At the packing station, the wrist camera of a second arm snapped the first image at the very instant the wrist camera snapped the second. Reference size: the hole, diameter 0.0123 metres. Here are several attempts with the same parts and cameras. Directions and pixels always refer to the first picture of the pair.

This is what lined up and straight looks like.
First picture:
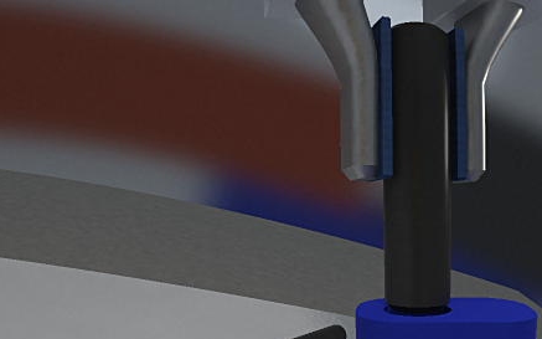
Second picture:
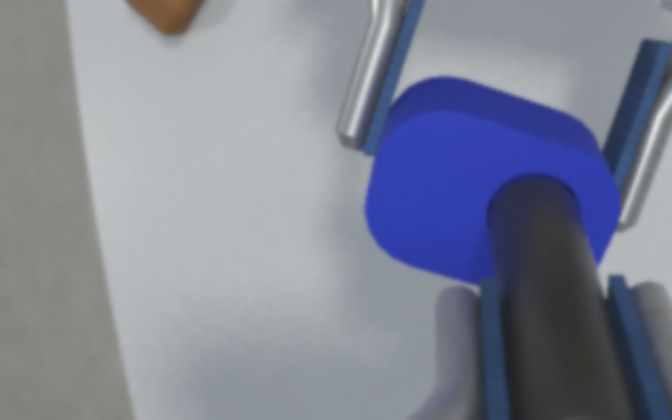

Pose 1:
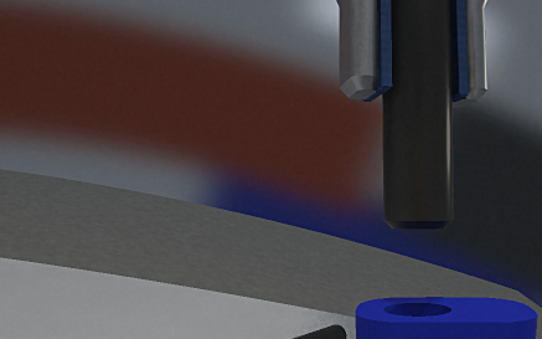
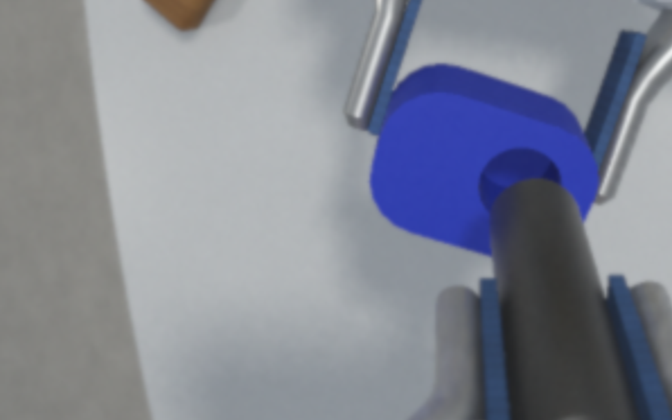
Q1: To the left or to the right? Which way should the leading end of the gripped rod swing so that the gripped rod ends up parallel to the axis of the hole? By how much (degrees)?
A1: 0 degrees

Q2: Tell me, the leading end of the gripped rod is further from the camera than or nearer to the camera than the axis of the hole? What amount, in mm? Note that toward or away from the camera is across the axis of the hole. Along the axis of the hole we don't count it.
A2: 2.2 mm nearer
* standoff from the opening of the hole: 14.7 mm

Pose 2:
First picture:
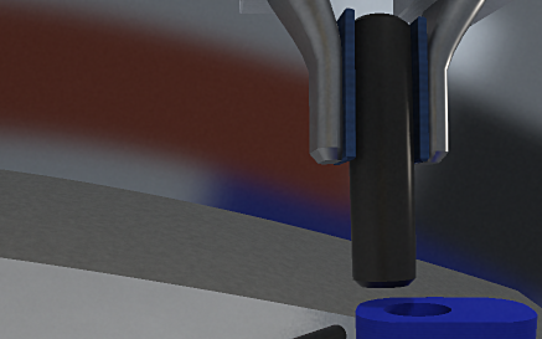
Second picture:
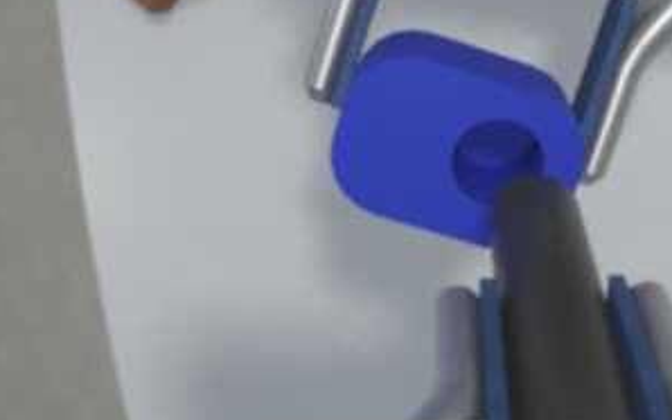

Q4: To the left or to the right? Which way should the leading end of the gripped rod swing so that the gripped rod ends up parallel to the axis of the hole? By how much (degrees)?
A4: 1 degree left

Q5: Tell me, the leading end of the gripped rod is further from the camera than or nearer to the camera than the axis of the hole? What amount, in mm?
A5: 3.4 mm further
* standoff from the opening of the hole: 3.9 mm

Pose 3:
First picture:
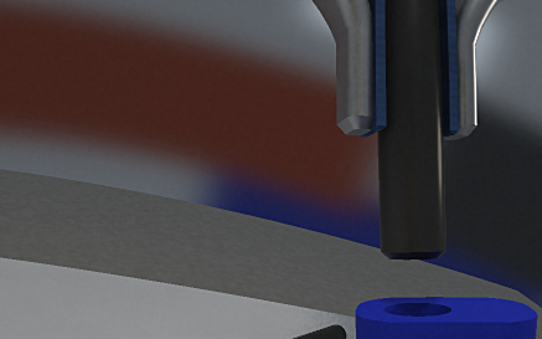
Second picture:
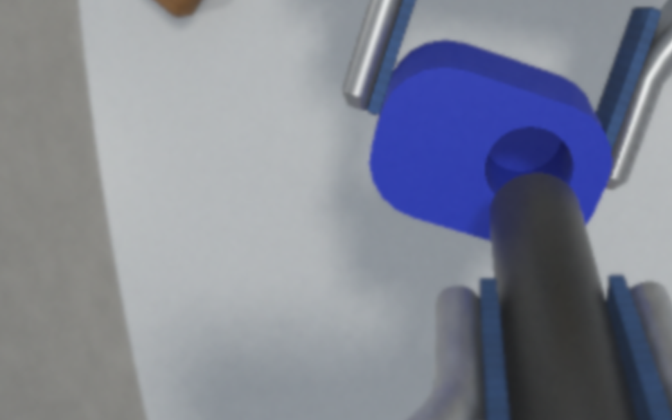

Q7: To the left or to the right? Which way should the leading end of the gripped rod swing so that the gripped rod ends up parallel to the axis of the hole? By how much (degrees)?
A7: 1 degree left

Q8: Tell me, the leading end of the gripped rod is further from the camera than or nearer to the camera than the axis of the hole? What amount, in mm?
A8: 2.0 mm further
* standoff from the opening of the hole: 9.0 mm

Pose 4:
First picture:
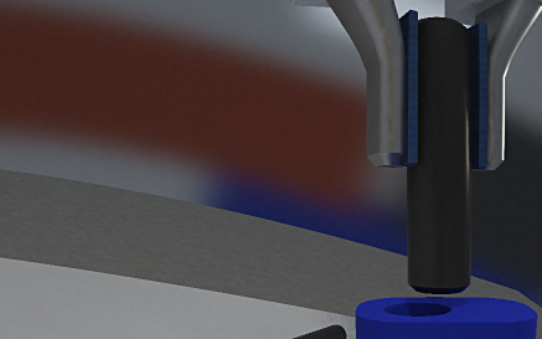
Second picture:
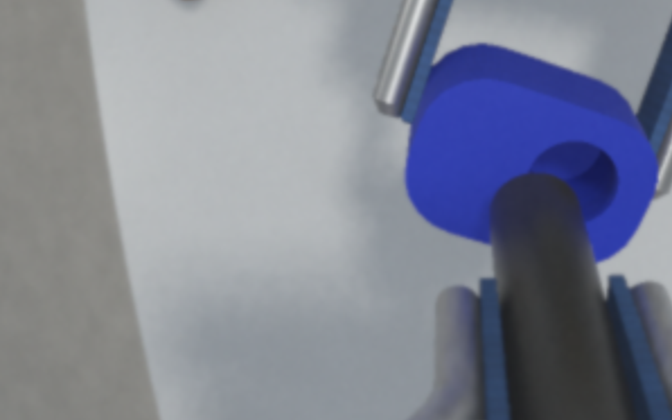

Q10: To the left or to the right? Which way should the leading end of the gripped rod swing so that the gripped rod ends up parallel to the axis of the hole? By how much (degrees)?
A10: 0 degrees

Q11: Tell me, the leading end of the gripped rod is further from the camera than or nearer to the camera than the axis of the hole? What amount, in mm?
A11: 4.2 mm further
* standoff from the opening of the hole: 2.8 mm
